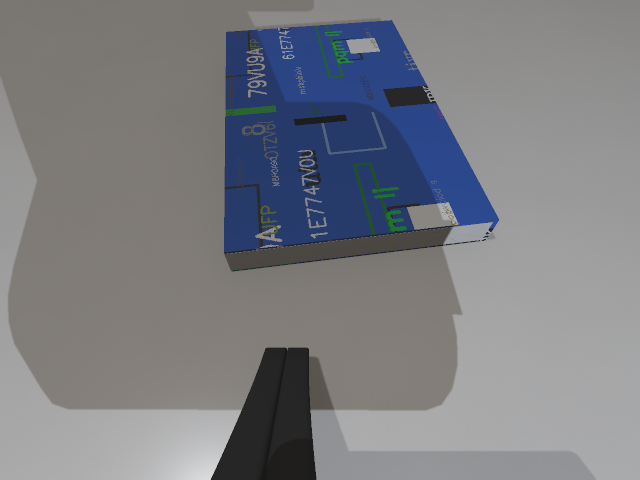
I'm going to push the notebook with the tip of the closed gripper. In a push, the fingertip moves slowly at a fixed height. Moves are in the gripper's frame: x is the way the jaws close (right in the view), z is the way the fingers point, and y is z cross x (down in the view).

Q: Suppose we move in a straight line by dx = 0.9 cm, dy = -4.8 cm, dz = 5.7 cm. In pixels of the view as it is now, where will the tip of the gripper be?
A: (319, 173)

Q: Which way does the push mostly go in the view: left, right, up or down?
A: up

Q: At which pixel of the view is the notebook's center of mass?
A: (330, 116)

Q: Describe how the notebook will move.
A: It slides along with almost no turn.
